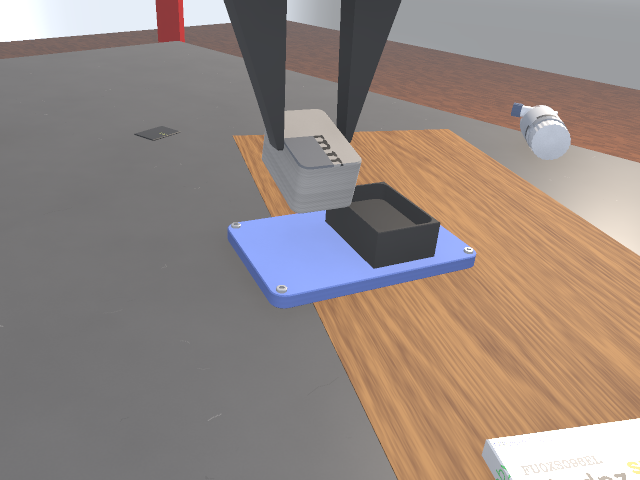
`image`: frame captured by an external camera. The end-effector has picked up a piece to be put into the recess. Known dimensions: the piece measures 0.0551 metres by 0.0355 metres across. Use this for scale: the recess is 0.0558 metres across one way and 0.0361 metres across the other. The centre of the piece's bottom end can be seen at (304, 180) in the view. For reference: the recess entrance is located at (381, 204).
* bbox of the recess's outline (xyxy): [331, 182, 436, 231]
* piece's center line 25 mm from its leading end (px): (311, 142)
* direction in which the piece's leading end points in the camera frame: [-0.16, 0.74, 0.65]
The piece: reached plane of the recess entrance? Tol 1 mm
no
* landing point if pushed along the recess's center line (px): (303, 198)
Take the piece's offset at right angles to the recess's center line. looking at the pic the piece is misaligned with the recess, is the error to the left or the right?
to the left
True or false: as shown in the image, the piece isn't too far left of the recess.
False
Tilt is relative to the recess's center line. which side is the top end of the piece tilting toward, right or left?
right
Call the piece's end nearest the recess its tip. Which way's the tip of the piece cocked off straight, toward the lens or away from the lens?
Away
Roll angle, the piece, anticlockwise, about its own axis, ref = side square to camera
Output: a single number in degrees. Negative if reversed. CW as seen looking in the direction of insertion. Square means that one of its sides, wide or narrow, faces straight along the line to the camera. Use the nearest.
28
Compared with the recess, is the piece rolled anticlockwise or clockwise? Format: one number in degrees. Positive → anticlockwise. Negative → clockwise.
-1
